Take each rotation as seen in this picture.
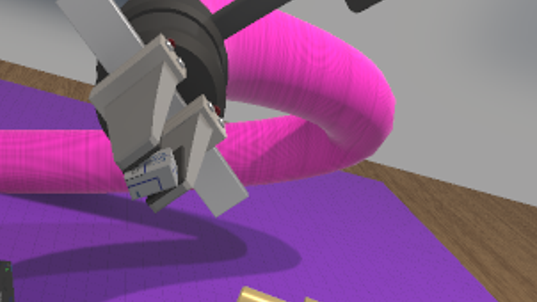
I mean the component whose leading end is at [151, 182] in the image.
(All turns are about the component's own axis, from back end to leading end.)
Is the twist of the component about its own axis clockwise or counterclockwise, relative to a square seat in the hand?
clockwise
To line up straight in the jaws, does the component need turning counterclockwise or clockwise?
counterclockwise
